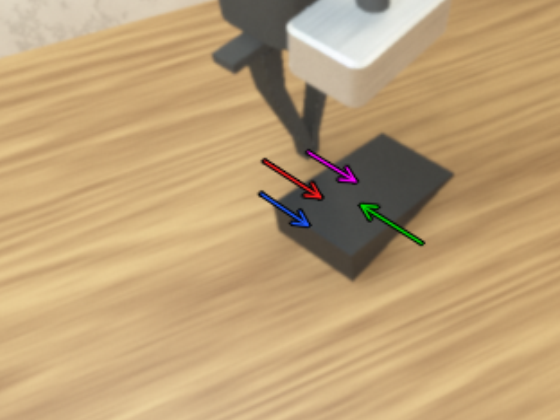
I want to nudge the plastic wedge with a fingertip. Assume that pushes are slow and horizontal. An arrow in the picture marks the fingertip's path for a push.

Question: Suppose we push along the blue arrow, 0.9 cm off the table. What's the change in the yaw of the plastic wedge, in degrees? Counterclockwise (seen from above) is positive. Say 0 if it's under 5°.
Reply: 15
